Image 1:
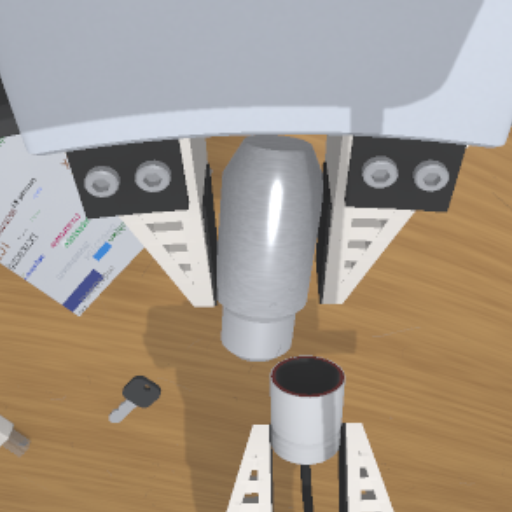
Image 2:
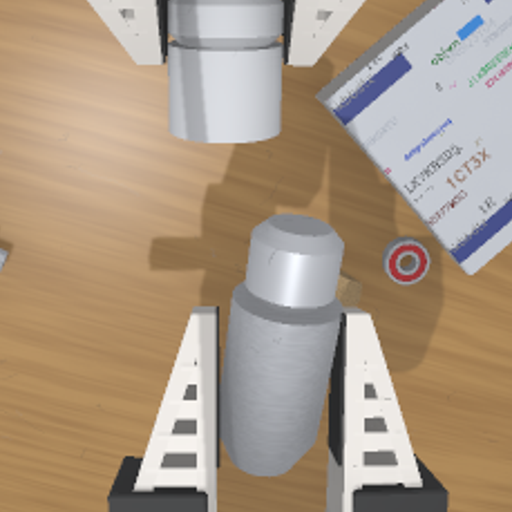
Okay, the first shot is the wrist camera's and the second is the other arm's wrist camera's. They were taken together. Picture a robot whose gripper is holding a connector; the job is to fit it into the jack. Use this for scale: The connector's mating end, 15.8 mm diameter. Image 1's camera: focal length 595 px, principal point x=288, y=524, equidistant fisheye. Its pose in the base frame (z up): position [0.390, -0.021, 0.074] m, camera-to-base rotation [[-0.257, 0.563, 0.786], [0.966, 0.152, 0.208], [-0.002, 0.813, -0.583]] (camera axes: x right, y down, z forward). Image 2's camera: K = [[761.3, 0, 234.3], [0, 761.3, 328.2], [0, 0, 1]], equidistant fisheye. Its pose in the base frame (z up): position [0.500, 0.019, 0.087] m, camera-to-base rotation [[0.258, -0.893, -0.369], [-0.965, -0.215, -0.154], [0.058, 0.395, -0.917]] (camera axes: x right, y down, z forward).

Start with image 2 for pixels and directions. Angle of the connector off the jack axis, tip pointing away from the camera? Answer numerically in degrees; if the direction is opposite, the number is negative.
3
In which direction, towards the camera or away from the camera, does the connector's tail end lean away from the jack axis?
Towards
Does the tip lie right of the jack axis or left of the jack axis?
Right
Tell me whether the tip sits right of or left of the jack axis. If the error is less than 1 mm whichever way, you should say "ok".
Right
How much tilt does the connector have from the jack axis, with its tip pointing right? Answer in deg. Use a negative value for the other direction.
6
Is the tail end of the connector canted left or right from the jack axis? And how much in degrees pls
Left, 6 degrees
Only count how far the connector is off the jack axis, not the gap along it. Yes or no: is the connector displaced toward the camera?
Yes
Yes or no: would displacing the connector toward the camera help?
No
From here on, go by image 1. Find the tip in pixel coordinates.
x=255, y=348
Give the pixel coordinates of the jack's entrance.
x=307, y=375
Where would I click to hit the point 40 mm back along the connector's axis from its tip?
x=273, y=180
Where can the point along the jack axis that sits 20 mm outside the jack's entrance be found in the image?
x=309, y=306
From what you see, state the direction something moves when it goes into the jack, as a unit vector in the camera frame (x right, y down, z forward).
[0.00, 0.66, 0.75]
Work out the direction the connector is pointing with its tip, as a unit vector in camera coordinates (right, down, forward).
[-0.12, 0.63, 0.77]
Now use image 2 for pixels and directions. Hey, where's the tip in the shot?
x=300, y=224
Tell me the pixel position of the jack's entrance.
x=224, y=129
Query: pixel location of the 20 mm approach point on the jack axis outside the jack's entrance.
x=224, y=237
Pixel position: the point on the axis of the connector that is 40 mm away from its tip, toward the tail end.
x=267, y=424
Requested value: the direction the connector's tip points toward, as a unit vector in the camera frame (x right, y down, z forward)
[0.12, -0.89, -0.44]
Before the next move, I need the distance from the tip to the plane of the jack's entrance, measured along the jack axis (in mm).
14 mm
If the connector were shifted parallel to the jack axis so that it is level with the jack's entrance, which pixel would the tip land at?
x=304, y=143
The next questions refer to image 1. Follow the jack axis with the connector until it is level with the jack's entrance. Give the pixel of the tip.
x=257, y=397
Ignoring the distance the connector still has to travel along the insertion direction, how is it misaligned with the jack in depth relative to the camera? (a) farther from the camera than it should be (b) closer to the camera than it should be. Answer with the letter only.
b
